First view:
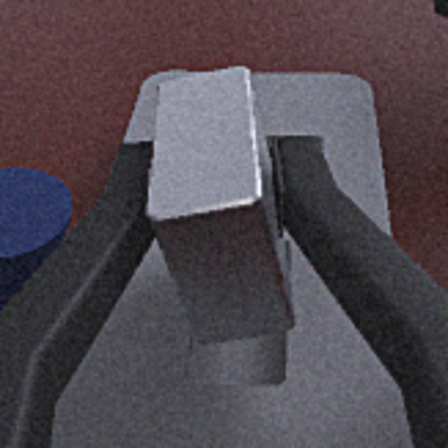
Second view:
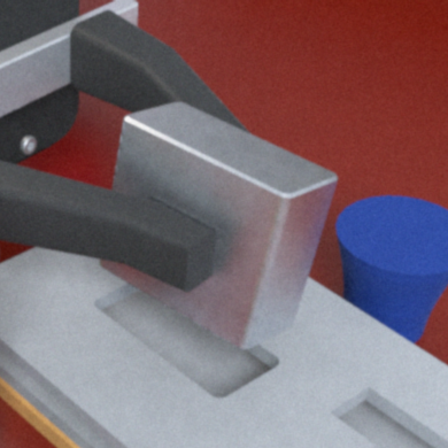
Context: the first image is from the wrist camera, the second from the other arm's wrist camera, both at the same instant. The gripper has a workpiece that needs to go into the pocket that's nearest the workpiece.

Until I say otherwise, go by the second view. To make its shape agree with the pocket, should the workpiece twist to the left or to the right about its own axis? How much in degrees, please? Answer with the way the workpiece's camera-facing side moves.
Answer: 7° left
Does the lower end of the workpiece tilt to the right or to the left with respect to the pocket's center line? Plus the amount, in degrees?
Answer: 7° left
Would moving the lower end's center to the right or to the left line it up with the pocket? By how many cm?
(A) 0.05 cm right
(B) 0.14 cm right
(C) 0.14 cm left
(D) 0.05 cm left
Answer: C
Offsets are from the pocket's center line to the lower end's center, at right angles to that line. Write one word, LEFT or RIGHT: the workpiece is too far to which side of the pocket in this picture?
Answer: RIGHT
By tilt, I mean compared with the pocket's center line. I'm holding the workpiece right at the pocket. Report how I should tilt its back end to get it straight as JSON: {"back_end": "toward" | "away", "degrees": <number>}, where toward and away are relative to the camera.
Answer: {"back_end": "toward", "degrees": 9}
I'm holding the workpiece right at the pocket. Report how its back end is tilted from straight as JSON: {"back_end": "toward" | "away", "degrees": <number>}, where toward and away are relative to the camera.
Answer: {"back_end": "away", "degrees": 9}
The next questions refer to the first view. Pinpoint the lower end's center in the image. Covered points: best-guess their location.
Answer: (241, 262)
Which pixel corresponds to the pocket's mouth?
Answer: (242, 304)
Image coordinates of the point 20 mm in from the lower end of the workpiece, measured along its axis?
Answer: (221, 194)
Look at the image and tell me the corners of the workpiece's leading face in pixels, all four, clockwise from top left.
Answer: (199, 206), (276, 191), (294, 329), (200, 345)
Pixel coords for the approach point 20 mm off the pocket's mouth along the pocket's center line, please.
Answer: (241, 242)
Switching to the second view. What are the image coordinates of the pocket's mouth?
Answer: (184, 331)
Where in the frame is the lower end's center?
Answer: (194, 295)
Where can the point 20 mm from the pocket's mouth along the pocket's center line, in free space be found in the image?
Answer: (190, 262)
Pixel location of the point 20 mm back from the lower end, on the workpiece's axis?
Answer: (213, 214)
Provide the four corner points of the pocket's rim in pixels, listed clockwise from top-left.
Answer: (90, 302), (154, 270), (283, 362), (218, 401)
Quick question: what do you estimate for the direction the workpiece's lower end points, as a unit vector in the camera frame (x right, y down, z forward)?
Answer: [-0.15, 0.78, 0.60]
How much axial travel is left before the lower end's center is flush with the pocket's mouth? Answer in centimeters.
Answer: 1.19 cm
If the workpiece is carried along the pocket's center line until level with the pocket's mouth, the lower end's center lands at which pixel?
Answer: (190, 335)
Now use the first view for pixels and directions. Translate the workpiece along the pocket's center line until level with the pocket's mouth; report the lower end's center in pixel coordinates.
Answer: (242, 298)
